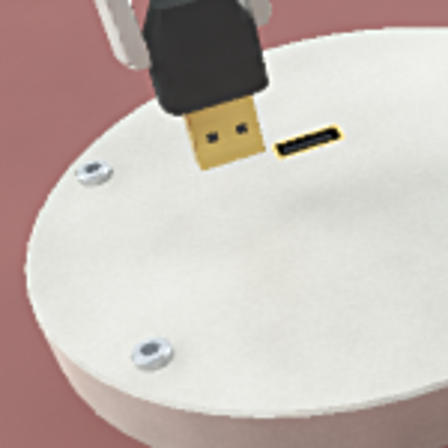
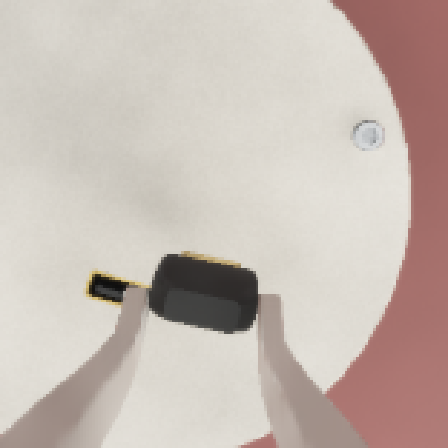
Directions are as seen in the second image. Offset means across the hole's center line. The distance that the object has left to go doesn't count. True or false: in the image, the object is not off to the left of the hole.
True

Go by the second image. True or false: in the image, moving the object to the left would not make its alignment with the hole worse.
True

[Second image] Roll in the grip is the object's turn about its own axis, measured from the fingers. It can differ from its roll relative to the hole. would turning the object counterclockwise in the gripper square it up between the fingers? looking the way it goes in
yes

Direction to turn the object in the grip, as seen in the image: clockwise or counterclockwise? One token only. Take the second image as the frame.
counterclockwise

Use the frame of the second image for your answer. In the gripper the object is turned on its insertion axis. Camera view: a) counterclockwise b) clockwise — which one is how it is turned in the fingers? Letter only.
b

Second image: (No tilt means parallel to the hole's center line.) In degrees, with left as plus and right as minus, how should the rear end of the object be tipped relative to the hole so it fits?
-4.5°

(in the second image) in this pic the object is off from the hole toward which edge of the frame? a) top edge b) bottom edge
a

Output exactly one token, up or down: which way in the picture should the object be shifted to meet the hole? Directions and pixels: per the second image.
down

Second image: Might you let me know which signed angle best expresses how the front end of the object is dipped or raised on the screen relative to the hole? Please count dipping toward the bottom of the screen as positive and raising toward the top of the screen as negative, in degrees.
-3.3°

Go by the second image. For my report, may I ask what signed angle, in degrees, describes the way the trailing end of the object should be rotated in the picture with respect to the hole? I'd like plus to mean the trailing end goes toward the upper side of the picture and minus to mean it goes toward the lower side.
+3.3°

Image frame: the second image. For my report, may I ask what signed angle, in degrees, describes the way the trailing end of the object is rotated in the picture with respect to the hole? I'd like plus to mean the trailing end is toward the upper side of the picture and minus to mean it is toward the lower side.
-3.3°

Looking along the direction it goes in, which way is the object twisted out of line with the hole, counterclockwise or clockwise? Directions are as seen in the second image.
It's twisted 5.9° counterclockwise out of line.
